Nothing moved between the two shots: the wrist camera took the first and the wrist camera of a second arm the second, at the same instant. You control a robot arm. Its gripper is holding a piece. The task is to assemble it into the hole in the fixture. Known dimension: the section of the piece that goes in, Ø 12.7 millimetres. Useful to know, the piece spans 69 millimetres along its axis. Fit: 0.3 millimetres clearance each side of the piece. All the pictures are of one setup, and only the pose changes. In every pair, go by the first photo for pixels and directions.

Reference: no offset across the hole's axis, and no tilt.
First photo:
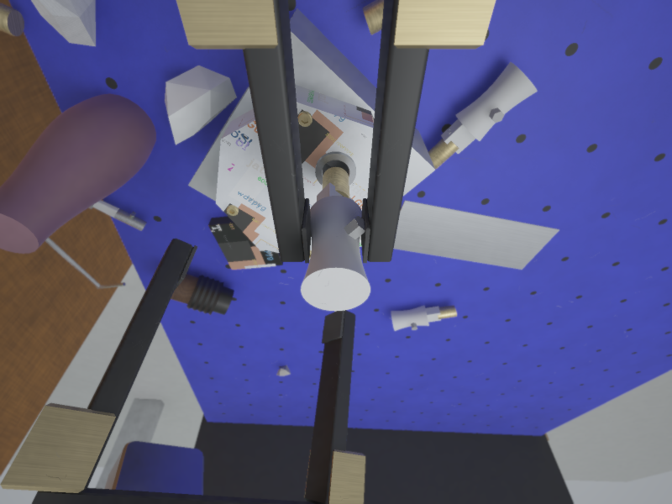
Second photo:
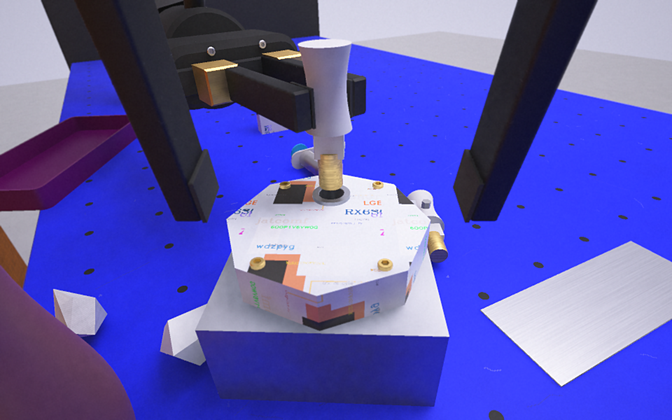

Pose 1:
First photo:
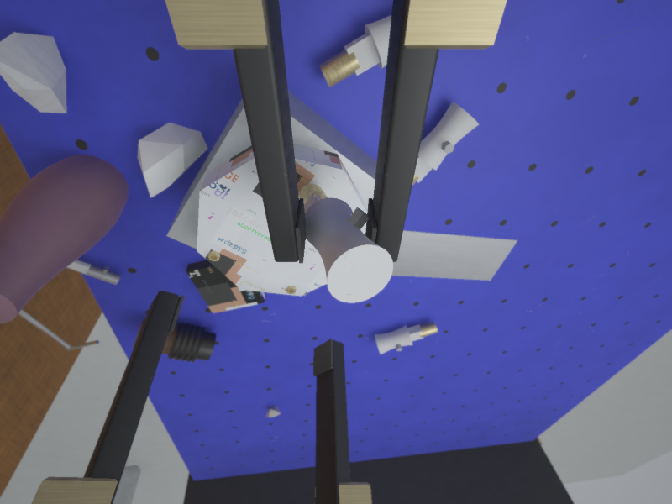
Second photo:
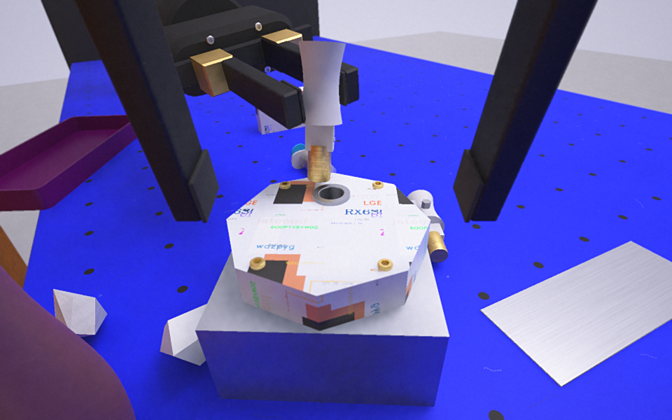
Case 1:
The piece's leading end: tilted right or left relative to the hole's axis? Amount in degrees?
Left, 10 deg

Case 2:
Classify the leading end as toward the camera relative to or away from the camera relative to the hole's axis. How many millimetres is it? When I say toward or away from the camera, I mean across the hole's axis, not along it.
Toward, 12 mm

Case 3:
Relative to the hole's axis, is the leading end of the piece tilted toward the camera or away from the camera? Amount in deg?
Away, 6 deg

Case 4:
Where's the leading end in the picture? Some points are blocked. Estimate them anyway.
(310, 195)

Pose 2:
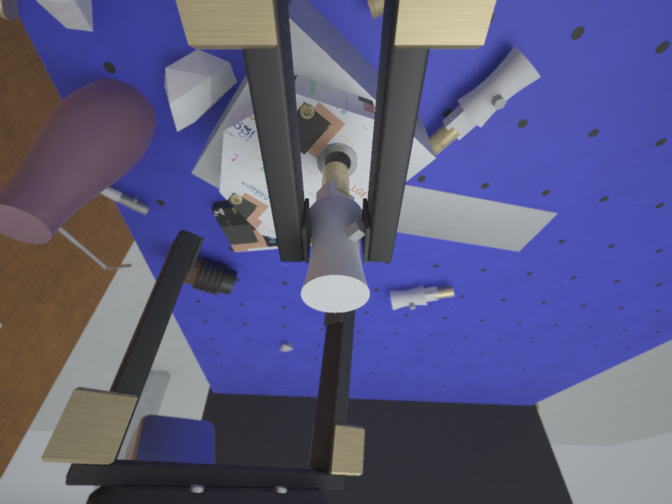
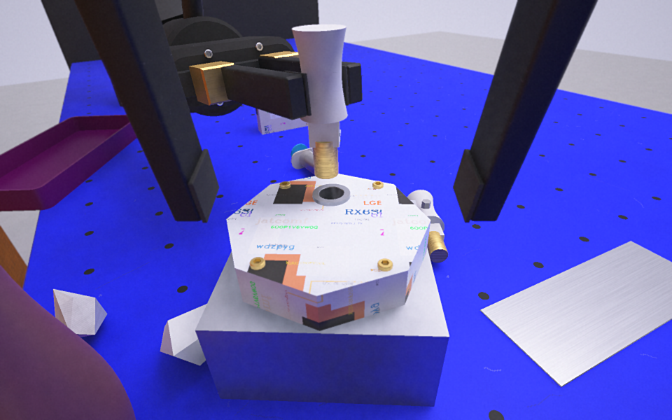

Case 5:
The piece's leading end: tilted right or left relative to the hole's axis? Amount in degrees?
0 deg

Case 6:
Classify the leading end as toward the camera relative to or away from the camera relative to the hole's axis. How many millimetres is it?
Toward, 2 mm

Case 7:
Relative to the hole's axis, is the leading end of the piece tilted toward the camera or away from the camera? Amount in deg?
0 deg

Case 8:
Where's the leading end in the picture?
(335, 172)

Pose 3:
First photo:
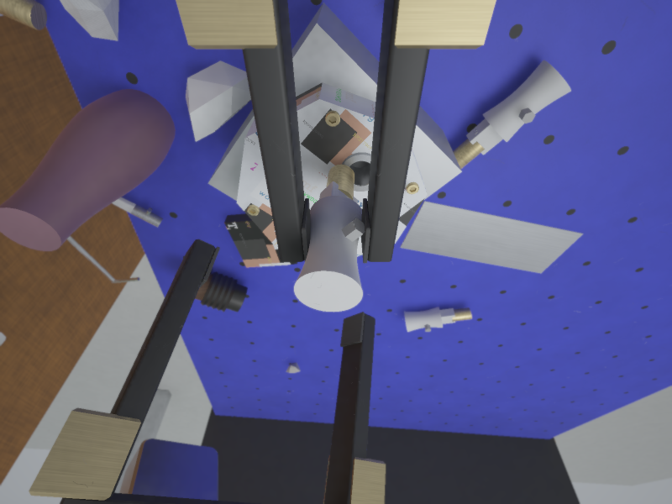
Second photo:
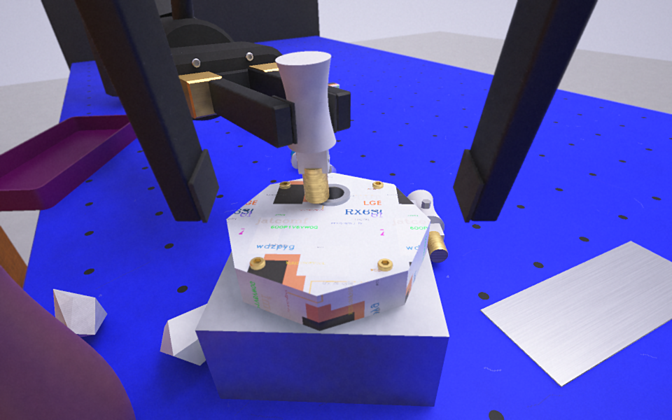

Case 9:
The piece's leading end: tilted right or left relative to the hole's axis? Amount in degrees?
Right, 3 deg

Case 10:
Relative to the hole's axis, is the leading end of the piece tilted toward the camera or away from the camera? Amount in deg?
Toward, 1 deg

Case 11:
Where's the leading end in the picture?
(341, 175)

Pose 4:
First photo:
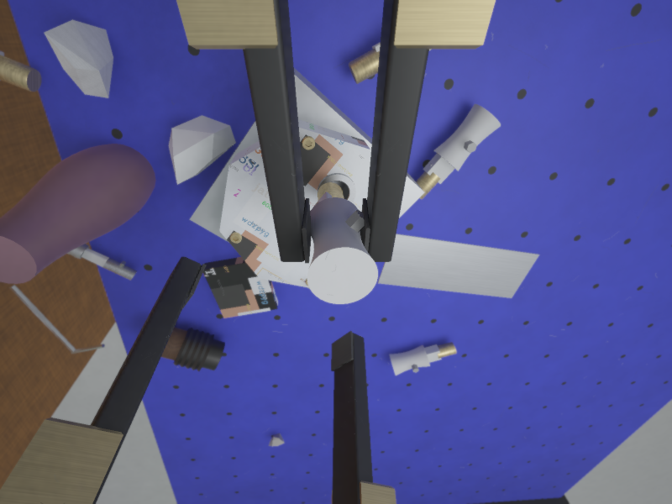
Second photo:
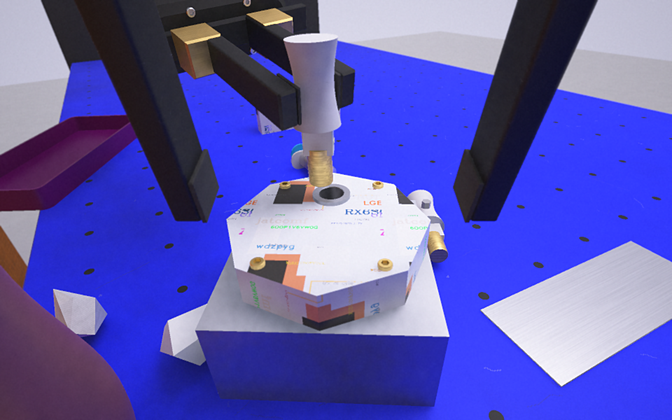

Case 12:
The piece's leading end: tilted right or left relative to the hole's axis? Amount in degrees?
Right, 1 deg

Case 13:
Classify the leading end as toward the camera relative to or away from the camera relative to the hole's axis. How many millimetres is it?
Toward, 4 mm

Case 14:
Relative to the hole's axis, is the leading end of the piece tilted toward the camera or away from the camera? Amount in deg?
0 deg

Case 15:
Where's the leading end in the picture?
(330, 193)
